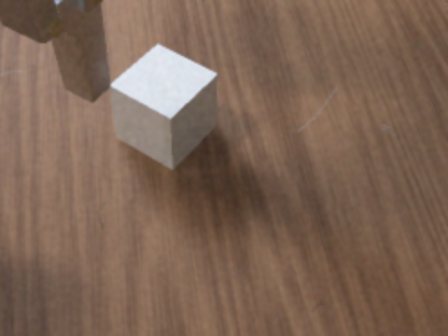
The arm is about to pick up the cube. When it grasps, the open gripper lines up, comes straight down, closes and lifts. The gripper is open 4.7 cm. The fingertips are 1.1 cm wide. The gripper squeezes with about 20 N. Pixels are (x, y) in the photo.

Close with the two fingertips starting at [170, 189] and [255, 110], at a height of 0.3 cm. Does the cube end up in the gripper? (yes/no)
no
